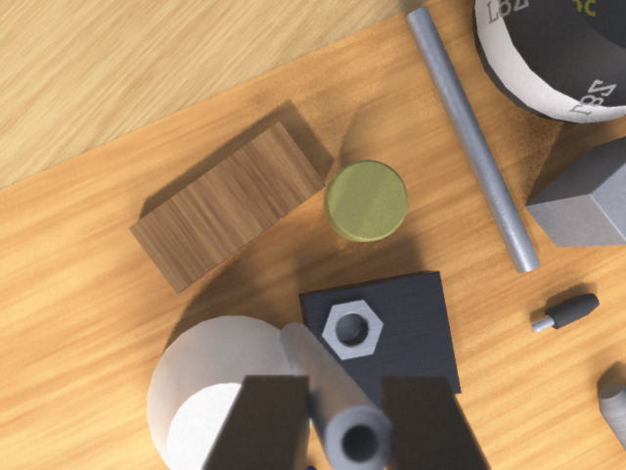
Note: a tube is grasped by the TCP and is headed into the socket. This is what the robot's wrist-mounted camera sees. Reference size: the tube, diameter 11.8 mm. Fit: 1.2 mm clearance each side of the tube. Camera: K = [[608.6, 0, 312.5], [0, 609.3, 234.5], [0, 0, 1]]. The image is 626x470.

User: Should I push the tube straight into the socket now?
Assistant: No. Shift the tube 27.6 mm right. Then push it straight in.
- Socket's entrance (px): [352, 329]
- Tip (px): [295, 337]
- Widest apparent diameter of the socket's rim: 33 px
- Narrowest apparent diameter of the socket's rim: 32 px
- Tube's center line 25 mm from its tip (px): [300, 346]
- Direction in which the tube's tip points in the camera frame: [-0.11, 0.04, 0.99]
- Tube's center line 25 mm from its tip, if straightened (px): [300, 346]
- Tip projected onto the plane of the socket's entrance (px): [289, 328]
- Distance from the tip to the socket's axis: 27.6 mm
